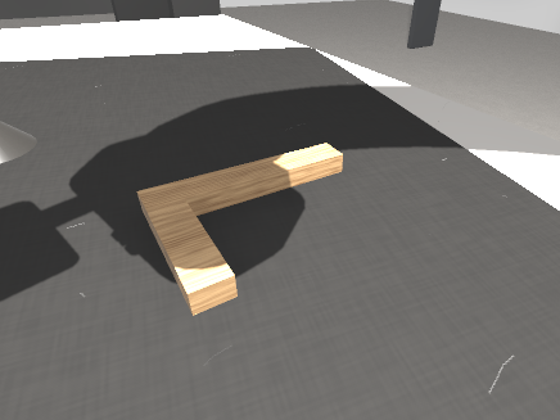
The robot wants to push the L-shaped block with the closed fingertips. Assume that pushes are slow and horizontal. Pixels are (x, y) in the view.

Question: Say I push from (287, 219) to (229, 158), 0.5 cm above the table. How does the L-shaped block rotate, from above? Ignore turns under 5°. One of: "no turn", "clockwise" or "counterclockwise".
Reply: counterclockwise
